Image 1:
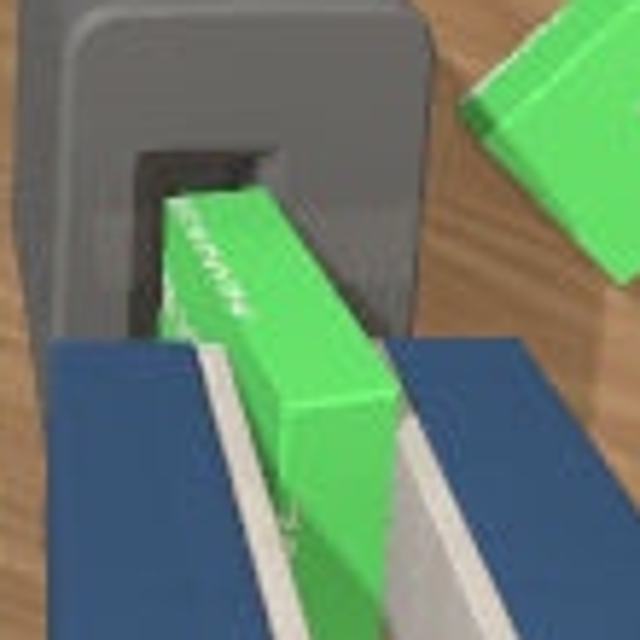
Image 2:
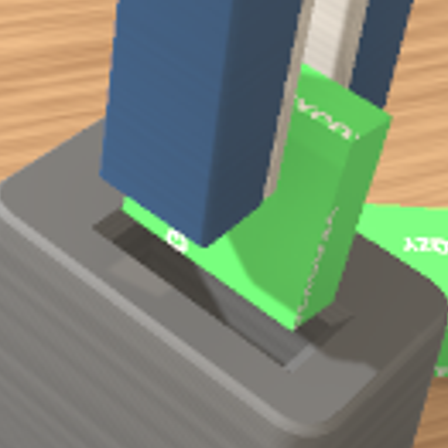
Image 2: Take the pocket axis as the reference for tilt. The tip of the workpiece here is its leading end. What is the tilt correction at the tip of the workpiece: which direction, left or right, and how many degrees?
Right, 4°
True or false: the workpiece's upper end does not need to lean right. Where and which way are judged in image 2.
true
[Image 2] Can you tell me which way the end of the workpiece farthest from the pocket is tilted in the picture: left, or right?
Right
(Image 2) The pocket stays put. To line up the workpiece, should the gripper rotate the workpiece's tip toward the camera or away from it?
Rotate the tip 6° away from the camera.
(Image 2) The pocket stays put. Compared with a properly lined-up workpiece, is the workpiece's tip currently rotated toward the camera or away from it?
The tip is rotated 6° toward the camera.
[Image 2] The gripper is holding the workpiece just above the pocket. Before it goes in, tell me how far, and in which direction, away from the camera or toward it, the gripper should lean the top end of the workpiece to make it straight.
6 degrees, toward the camera
